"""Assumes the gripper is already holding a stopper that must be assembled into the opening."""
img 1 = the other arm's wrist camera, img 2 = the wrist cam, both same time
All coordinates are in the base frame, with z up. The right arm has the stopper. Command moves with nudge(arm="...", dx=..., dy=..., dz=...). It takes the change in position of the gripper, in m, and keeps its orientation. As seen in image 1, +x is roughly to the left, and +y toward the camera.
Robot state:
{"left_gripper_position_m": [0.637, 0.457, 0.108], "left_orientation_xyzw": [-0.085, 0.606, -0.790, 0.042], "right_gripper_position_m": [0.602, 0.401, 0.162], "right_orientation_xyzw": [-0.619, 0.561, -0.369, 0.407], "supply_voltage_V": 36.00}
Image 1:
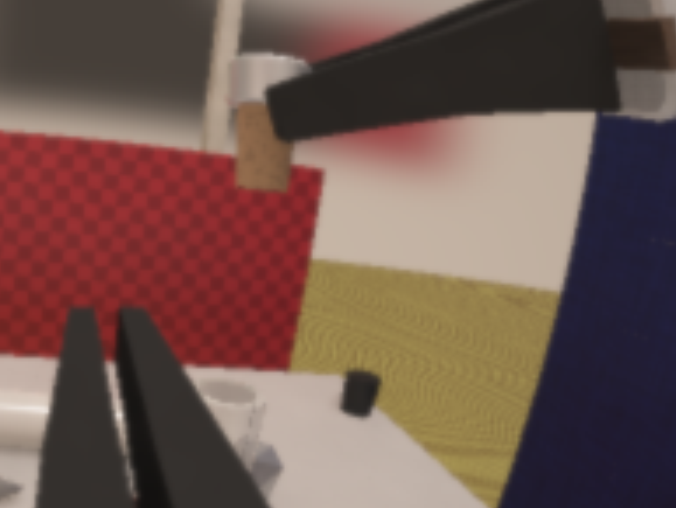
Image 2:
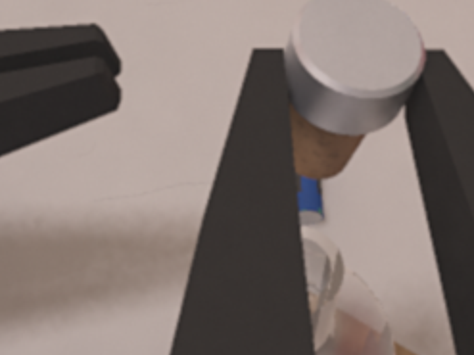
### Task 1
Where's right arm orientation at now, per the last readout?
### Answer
[-0.619, 0.561, -0.369, 0.407]
